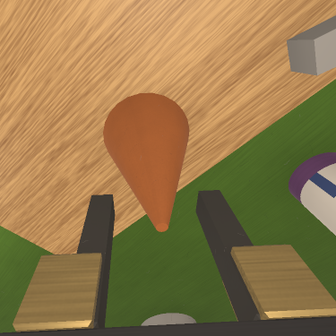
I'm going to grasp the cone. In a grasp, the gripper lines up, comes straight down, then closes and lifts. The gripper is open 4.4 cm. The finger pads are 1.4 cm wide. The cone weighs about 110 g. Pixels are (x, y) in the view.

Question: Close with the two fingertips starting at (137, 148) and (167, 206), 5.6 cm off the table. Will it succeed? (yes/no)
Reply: yes
